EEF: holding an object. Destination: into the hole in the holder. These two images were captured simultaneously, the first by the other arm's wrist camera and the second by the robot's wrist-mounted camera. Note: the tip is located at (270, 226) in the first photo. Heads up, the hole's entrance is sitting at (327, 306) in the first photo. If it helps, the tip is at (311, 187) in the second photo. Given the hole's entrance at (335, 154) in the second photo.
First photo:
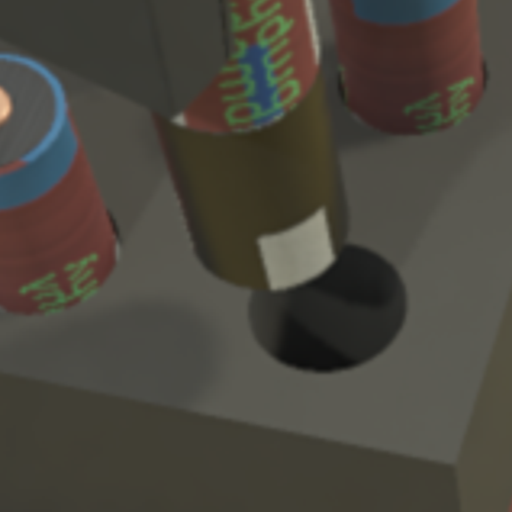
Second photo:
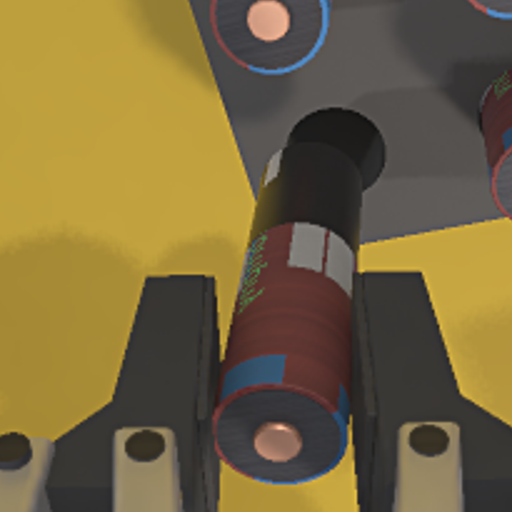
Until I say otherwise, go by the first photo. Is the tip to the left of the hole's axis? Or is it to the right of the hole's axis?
left
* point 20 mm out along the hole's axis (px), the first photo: (305, 202)
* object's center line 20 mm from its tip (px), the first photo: (241, 107)
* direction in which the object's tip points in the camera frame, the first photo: [0.02, 0.47, 0.88]
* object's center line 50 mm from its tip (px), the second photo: (287, 364)
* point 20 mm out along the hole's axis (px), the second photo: (329, 208)
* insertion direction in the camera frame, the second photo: [0.09, -0.64, 0.76]
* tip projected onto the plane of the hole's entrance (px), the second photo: (317, 140)
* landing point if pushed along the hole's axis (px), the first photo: (293, 317)
